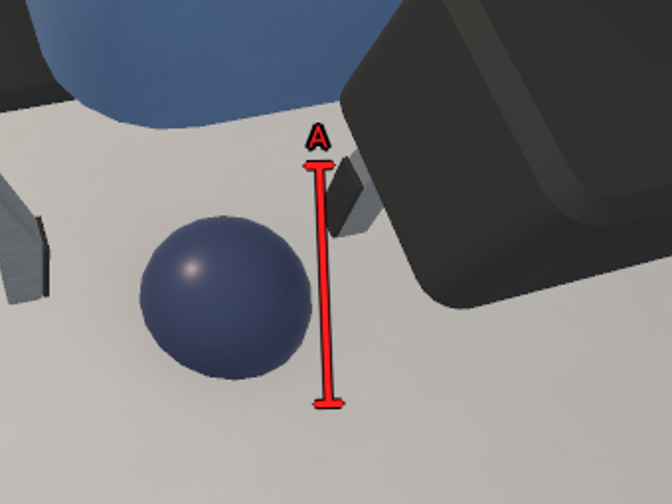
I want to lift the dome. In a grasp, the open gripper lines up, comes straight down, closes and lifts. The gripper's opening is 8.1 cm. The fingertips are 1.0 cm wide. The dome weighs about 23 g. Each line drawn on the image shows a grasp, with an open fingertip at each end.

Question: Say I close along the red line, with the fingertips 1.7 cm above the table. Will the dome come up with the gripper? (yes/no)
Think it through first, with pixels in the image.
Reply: Open fingertips: (328, 403) and (319, 165)
Way in: clear.
Between the pads: nothing. They close 0.1 cm to the side of it.
Answer: no
